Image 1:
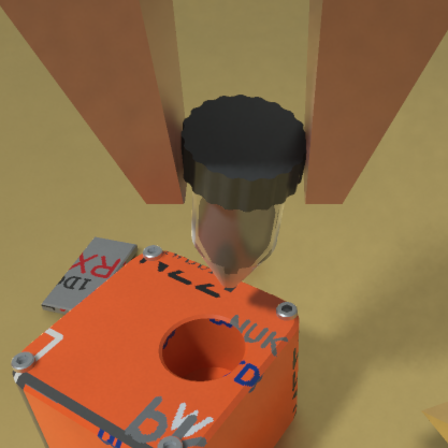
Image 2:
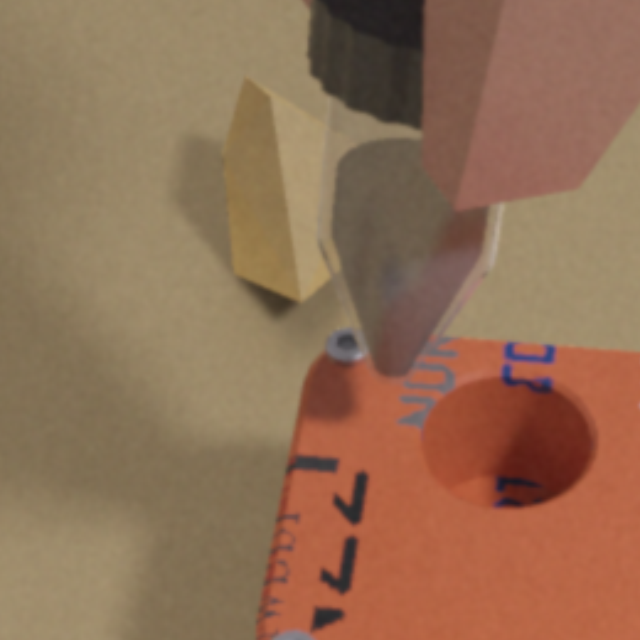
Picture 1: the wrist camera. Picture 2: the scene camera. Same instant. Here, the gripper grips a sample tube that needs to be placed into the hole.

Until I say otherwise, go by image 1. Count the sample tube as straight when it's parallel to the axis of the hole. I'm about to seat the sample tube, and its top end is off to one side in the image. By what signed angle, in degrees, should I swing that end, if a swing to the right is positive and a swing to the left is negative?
-6°
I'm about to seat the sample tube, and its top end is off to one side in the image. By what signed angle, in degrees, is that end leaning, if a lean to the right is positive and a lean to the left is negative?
6°
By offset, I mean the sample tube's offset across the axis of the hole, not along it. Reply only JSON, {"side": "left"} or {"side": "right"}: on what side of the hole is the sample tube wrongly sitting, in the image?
{"side": "right"}
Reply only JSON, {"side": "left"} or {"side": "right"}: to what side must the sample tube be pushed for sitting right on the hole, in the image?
{"side": "left"}
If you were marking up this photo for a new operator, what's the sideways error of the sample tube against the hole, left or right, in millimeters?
Right, 9 mm
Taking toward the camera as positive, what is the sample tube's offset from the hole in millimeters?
-12 mm
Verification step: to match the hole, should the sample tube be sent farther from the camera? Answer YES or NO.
NO
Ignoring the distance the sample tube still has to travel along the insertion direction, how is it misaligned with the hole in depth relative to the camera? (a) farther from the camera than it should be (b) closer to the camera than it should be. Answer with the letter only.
a
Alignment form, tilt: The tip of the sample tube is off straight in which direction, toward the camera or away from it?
The tip is off straight by 12° away from the camera.
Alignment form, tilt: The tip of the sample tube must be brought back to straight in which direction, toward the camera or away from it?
The tip must be brought back 12° toward the camera.
